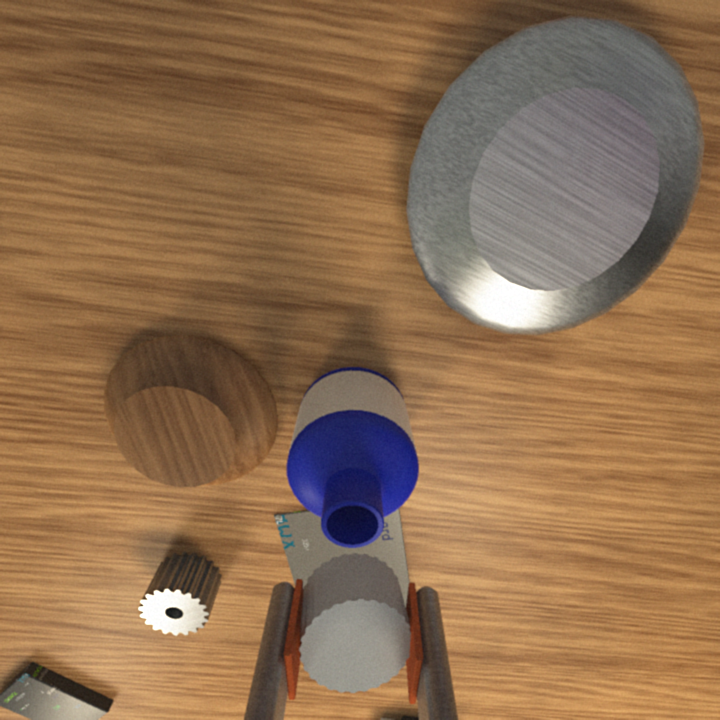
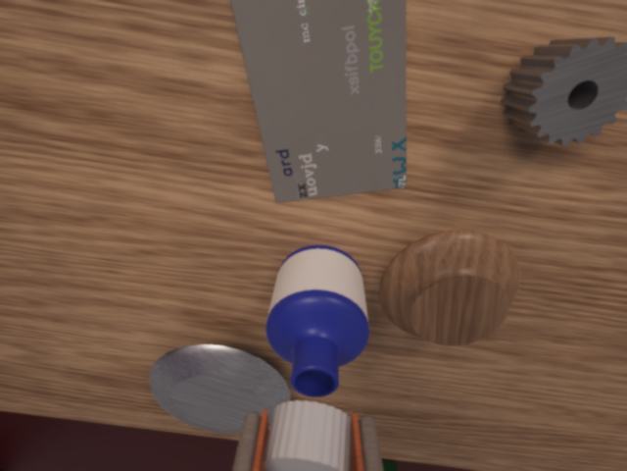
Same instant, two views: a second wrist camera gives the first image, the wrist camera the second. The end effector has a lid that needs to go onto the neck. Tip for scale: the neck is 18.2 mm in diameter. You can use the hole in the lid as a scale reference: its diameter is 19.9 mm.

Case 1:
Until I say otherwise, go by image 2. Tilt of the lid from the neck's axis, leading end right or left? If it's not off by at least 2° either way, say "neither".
Right
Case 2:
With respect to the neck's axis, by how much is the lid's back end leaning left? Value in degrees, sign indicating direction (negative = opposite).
5
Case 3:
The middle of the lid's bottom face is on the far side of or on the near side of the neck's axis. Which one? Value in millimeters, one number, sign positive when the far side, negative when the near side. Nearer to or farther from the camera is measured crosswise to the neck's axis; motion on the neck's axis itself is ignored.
-6.6
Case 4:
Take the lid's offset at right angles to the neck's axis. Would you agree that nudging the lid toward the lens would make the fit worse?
Yes
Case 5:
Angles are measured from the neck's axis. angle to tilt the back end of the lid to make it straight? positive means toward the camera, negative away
+10°
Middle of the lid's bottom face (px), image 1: [351, 595]
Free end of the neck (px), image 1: [352, 525]
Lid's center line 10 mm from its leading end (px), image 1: [355, 630]
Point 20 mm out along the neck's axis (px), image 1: [352, 589]
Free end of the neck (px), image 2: [314, 383]
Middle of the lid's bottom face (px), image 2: [312, 418]
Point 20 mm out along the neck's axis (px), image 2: [311, 440]
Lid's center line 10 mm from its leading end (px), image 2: [307, 454]
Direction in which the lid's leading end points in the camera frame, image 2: [0.13, -0.64, 0.75]
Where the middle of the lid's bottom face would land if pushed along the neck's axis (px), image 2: [315, 371]
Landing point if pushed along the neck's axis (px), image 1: [352, 542]
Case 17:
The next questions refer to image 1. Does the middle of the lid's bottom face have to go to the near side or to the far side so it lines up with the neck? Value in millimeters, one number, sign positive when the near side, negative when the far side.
6.6
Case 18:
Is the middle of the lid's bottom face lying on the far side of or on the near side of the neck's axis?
Far side
